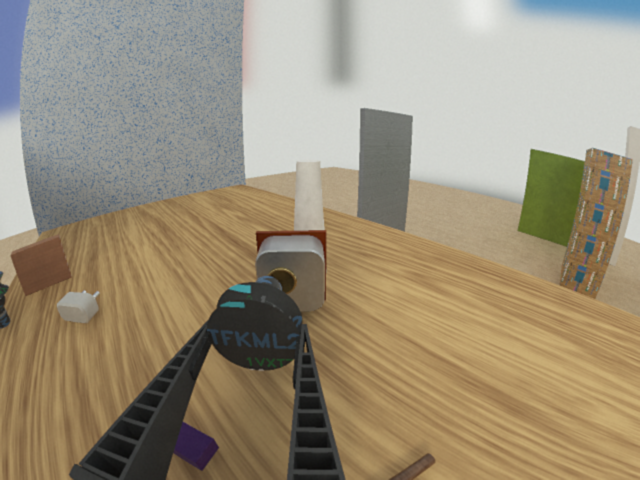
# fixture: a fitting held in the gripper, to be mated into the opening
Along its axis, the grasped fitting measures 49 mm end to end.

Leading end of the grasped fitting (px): (267, 287)
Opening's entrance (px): (281, 282)
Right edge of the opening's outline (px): (294, 284)
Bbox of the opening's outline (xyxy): [268, 270, 294, 293]
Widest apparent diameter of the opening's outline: 26 px
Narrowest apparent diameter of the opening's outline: 22 px
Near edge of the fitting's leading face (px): (269, 276)
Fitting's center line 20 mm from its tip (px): (262, 305)
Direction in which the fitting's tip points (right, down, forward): [0.00, -0.38, 0.92]
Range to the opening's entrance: 19.9 cm
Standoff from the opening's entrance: 15 mm
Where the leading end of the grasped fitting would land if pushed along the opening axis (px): (270, 276)
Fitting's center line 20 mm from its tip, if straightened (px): (264, 305)
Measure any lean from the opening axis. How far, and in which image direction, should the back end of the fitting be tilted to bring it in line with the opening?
2° to the right
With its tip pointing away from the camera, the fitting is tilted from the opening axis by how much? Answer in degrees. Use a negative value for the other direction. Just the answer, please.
-1
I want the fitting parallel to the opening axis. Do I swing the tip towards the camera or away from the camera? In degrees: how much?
1° away
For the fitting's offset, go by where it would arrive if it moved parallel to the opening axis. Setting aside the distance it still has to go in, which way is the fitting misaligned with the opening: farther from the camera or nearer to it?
Nearer
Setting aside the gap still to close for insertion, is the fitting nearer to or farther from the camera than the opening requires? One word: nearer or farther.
nearer
